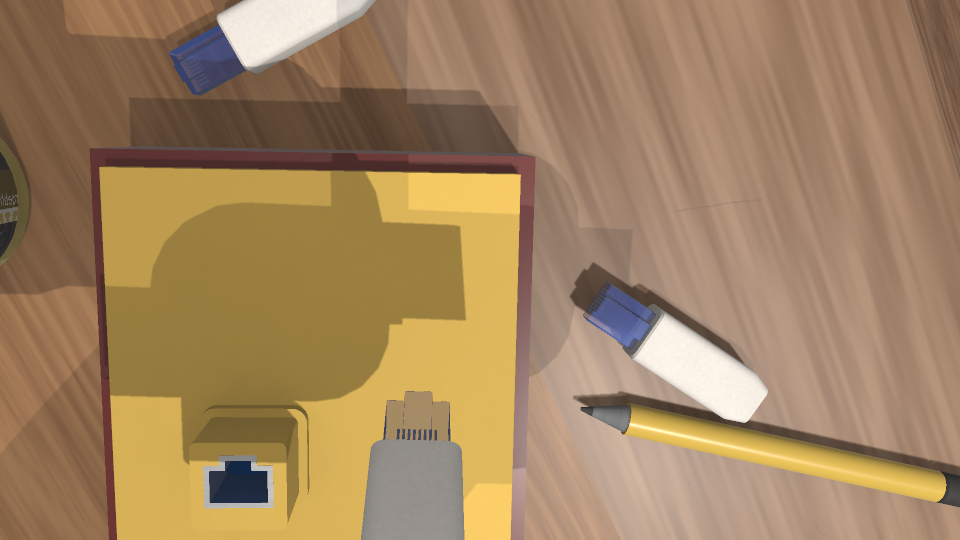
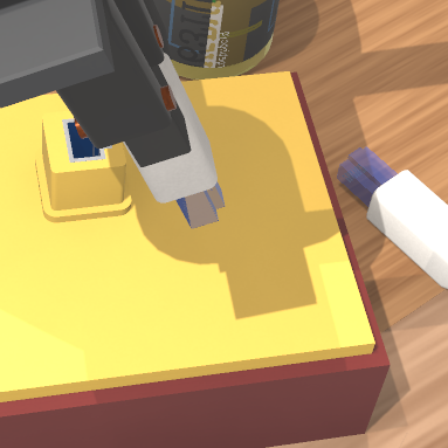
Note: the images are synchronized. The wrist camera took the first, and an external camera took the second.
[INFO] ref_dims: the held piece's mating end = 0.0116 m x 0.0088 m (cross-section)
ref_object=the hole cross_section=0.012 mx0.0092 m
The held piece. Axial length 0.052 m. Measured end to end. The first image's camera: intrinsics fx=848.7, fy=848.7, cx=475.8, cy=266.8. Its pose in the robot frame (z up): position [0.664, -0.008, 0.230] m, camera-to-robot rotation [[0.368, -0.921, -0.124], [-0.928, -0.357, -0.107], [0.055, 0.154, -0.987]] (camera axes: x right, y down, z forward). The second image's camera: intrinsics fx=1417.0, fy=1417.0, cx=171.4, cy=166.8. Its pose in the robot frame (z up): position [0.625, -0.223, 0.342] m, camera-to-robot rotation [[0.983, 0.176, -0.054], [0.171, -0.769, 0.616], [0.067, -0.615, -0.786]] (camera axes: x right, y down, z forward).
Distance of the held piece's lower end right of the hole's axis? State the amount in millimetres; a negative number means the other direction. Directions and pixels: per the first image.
+29
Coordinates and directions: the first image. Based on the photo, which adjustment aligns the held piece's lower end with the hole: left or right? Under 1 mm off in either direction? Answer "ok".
Left
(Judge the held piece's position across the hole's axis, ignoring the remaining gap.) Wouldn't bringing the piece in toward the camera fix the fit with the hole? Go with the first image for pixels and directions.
No
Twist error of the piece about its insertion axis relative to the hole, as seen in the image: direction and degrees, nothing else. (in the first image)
clockwise 1.6°
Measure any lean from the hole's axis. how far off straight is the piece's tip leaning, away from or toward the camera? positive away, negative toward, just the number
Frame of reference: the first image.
-20.1°
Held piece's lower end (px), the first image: [417, 414]
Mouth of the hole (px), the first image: [238, 487]
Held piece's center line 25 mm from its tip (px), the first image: [413, 514]
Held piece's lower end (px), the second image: [201, 205]
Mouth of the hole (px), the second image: [83, 139]
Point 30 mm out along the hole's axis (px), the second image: [86, 60]
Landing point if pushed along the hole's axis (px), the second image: [195, 248]
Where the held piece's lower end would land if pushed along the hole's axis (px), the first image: [419, 386]
